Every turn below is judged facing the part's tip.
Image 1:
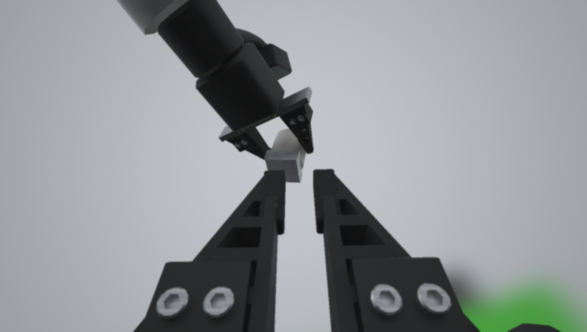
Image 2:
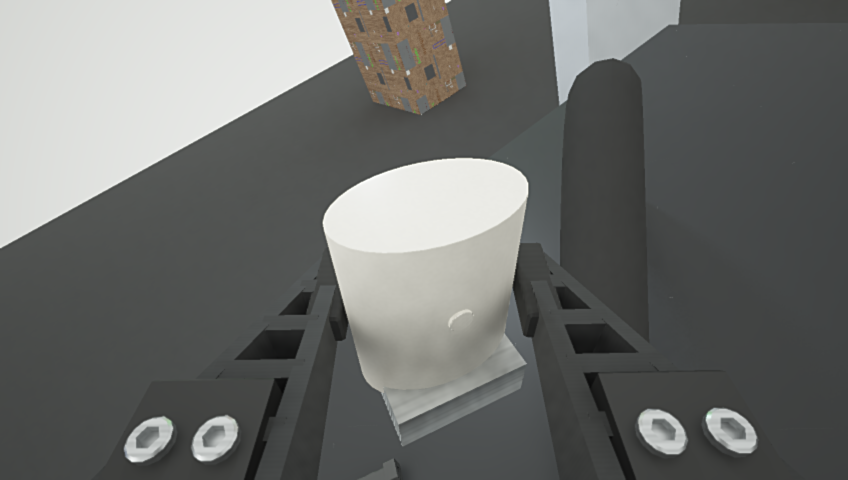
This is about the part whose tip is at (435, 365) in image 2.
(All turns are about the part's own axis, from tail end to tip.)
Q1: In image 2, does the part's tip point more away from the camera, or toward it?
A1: Away
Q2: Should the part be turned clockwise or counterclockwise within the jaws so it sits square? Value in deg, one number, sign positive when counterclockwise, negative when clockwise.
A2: 25
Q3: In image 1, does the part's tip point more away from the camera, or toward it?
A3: Toward
